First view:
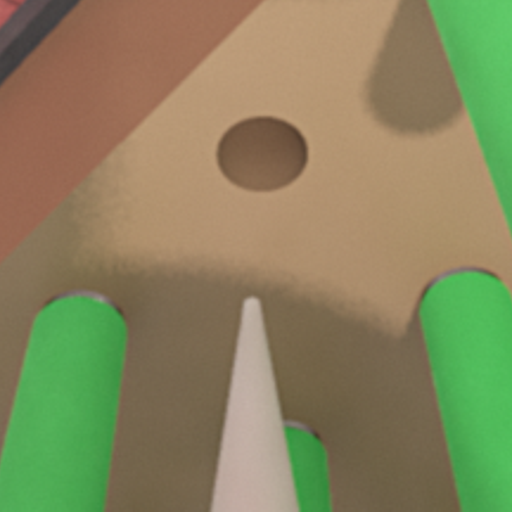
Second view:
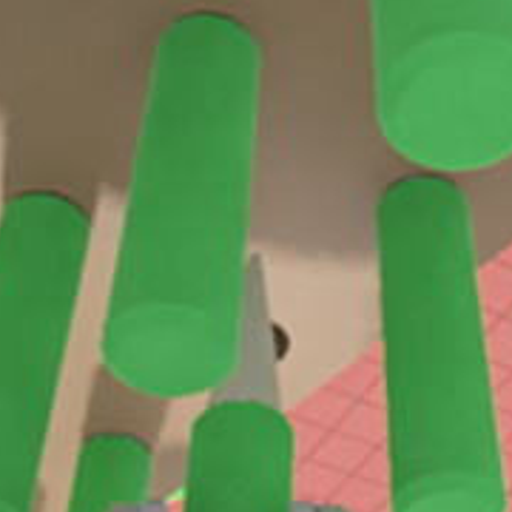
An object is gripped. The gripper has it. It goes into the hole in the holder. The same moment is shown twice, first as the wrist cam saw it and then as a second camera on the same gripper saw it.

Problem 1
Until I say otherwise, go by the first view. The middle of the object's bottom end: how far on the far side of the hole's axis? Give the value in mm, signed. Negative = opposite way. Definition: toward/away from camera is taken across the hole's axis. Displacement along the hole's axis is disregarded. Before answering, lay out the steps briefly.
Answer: The first view: tip at (251, 303), hole at (262, 154)
The second view: tip at (254, 257), hole at (252, 342)
Let g be the gap along the axis, d the offset away from the first view's camera, and s the offset to the right in the first view
s ≈ -1.3 mm
In the first view it looks 13.1 mm out along the axis: 0.63 g + 0.77 d + 0.01 s = 13.1
In the second view it looks -8.5 mm out along the axis: 0.73 g - 0.68 d + 0.07 s = -8.5
Solving: g = 2.5 mm, d = 15.0 mm
Answer: 15.0

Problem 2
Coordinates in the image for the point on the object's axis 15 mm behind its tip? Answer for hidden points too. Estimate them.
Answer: (254, 459)

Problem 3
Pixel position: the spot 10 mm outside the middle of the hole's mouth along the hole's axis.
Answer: (265, 237)

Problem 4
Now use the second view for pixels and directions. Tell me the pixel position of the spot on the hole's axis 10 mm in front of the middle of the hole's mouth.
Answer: (247, 412)

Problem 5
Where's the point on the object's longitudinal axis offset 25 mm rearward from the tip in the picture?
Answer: (241, 458)

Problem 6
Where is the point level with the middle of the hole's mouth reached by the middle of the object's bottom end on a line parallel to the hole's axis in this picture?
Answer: (255, 241)

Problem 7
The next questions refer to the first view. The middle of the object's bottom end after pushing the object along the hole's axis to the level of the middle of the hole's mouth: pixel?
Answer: (251, 283)

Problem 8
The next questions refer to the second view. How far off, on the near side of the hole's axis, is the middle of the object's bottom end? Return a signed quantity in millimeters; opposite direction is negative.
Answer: 15.1

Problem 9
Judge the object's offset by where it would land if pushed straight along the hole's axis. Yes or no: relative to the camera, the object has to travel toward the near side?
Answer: No

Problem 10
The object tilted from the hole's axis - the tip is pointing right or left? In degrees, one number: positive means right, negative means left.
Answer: 0
